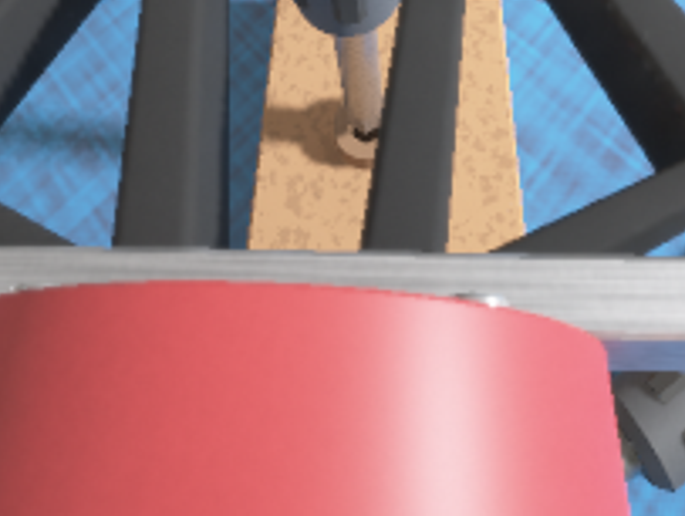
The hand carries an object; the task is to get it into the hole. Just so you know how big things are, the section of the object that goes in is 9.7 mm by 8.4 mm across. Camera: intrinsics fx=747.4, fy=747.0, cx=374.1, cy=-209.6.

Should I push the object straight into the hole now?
Yes. It's lined up and straight, so slide it straight in.
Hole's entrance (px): (366, 123)
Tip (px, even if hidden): (365, 115)
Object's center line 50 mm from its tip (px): (353, 26)
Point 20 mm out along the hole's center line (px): (362, 94)
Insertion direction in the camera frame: [0.04, 0.69, 0.72]
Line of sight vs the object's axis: 20.6°
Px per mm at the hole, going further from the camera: 3.9
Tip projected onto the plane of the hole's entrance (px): (366, 122)
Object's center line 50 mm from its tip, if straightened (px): (353, 27)
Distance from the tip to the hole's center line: 0.2 mm
